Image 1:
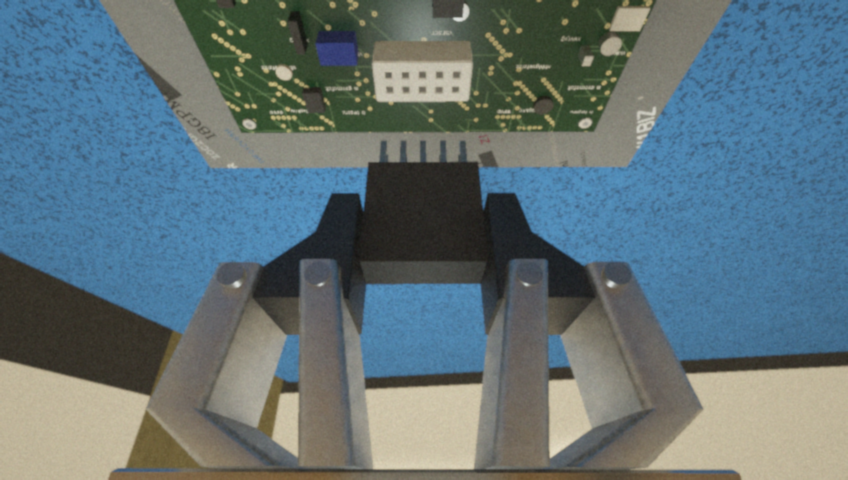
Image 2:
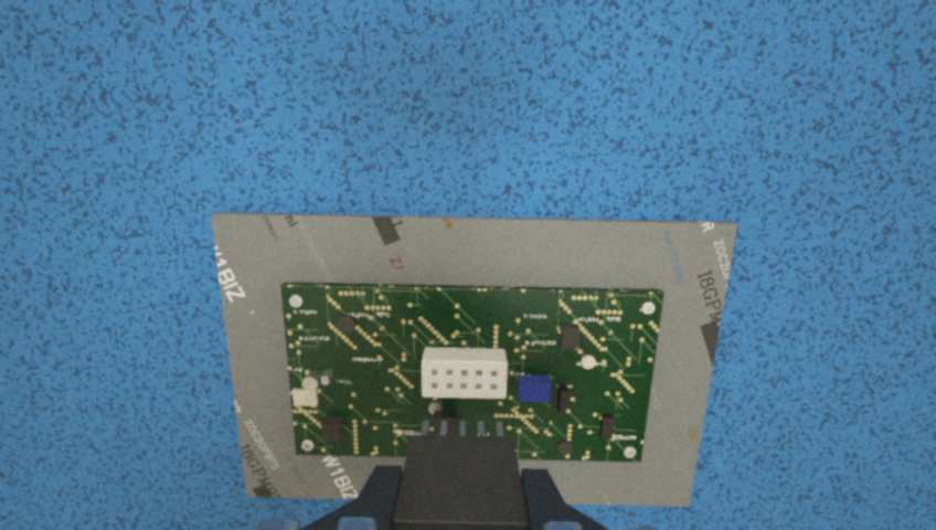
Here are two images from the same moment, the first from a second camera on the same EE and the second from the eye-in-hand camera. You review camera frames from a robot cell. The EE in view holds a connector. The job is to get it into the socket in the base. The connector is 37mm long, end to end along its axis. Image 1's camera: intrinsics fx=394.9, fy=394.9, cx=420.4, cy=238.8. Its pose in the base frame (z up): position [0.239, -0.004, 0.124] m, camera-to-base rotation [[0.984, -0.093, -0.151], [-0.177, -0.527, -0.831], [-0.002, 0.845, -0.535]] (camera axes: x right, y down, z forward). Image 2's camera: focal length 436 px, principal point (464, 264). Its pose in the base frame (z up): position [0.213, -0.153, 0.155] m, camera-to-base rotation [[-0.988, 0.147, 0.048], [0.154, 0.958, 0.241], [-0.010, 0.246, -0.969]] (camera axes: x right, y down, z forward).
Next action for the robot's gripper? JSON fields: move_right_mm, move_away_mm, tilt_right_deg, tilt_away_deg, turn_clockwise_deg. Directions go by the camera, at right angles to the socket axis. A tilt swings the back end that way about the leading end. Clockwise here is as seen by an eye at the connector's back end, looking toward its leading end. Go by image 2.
{"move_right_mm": 0.2, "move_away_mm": -0.2, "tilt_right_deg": 0, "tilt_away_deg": 0, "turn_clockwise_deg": 0}
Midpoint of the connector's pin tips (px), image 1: (423, 149)
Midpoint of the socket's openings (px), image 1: (422, 82)
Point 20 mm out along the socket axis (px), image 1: (422, 128)
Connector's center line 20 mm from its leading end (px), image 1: (423, 210)
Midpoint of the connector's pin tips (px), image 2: (462, 431)
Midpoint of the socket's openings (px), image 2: (464, 380)
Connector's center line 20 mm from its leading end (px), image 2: (461, 483)
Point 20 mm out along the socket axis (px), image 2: (463, 413)
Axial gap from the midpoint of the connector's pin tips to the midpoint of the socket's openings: 28 mm
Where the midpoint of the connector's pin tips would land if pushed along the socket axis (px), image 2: (463, 380)
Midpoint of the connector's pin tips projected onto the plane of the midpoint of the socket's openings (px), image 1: (423, 82)
